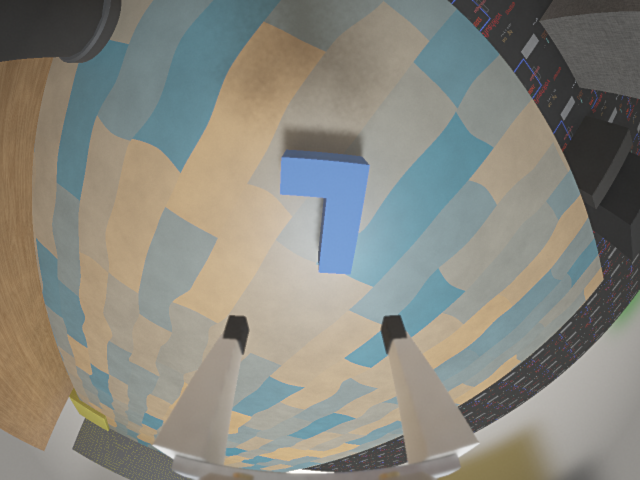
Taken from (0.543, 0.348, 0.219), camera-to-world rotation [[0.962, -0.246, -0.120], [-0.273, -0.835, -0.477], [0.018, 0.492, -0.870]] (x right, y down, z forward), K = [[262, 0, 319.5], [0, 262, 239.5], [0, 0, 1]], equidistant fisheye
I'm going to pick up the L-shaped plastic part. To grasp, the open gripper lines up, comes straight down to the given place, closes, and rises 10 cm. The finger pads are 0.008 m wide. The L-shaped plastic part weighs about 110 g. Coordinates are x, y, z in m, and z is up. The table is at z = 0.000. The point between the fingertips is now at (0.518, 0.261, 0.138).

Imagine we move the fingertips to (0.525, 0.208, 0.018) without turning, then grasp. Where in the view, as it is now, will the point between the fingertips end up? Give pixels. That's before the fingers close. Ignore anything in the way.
(338, 263)

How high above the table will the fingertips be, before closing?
0.018 m

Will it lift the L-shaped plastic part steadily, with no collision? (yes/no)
yes

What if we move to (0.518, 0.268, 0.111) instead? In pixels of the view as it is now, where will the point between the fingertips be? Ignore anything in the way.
(310, 276)

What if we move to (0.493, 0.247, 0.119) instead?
(280, 323)

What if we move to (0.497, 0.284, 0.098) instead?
(266, 249)

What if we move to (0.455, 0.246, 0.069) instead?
(240, 284)
